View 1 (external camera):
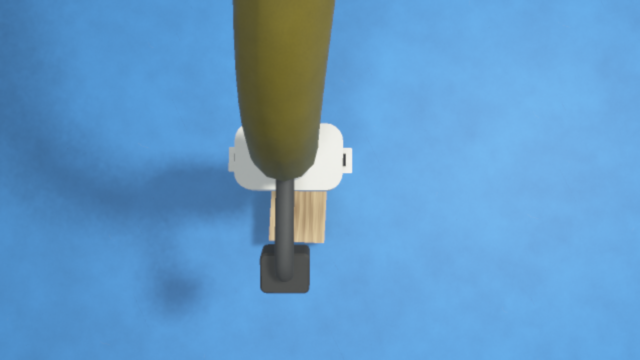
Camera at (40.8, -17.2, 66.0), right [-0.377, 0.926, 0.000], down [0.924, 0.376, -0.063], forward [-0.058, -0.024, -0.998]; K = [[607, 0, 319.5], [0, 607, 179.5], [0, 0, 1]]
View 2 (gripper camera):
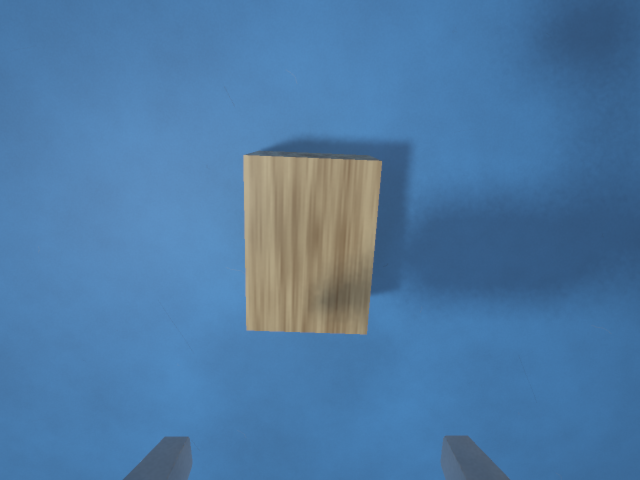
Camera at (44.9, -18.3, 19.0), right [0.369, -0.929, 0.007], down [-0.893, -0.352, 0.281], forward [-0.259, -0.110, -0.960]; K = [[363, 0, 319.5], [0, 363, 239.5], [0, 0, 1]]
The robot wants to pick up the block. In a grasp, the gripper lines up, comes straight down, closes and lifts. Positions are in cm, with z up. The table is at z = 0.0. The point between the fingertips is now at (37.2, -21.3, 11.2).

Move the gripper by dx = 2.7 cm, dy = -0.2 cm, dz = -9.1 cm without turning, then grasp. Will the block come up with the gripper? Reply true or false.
false

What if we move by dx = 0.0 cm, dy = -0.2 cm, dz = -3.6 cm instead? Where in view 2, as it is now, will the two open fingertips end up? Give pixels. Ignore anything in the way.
(230, 368) and (414, 368)

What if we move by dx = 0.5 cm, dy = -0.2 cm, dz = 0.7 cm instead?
(194, 460) and (467, 459)

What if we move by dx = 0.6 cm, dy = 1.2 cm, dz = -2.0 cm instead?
(179, 373) and (395, 373)
